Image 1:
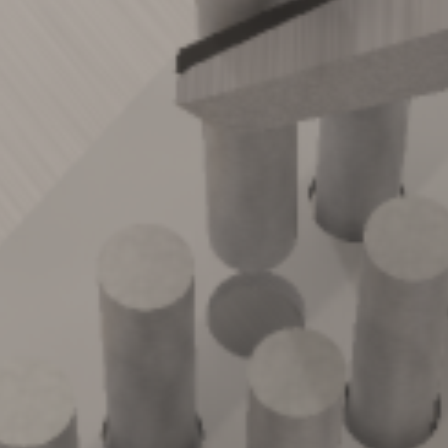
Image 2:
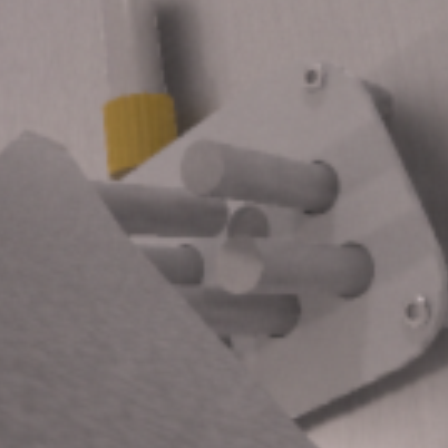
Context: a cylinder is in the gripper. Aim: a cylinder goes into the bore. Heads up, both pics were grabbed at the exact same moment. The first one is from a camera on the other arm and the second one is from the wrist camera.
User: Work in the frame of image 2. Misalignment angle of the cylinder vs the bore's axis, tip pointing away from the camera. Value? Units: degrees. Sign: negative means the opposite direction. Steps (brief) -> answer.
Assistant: If it were straight, the cylinder would be seen about 37° from end-on
It's seen about 40° from end-on
Its back end leans 40 - 37 = 3° further from the camera, so its tip points nearer to the camera
So: -3
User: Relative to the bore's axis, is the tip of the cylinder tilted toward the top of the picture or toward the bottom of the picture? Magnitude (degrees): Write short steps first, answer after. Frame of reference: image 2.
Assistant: Tip at (210, 213)
20 mm back along its center line: (109, 208)
If it were straight, that would be at (115, 201)
The difference has a component of 7.9 px toward the bottom of the picture
At about 7.91 px/mm, that's 7.9 / 7.91 = 1.0 mm
Its back end leans asin(1.0 / 20) = 3° that way, so its tip points toward the top of the picture
So: up, 3°
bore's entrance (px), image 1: (256, 314)
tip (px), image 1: (252, 232)
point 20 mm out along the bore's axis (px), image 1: (260, 187)
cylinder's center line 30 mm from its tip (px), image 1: (248, 37)
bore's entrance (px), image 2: (247, 231)
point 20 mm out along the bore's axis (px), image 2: (163, 221)
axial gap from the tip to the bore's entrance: 10.1 mm
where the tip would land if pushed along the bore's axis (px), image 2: (250, 218)
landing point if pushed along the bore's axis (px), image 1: (250, 294)
